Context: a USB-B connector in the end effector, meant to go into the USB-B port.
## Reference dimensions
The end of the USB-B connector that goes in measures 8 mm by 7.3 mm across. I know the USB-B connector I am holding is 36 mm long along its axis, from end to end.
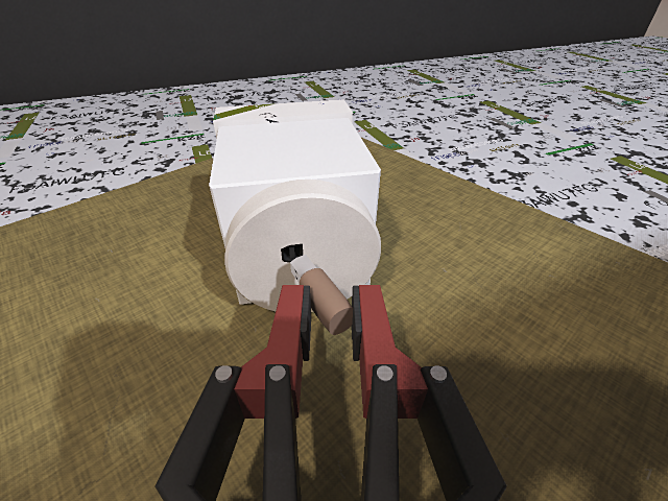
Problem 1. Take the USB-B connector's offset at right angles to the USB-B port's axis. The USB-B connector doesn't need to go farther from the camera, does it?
Yes, it does.

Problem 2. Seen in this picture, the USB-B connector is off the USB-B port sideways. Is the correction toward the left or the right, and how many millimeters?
Toward the left, 2 mm

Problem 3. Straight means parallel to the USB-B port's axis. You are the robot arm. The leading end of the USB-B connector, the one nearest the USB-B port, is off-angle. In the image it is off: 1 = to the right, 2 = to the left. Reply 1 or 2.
2

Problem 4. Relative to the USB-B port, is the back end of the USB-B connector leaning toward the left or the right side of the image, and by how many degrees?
Toward the right side, 20 degrees

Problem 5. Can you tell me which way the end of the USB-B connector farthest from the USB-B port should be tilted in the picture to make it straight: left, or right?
Left
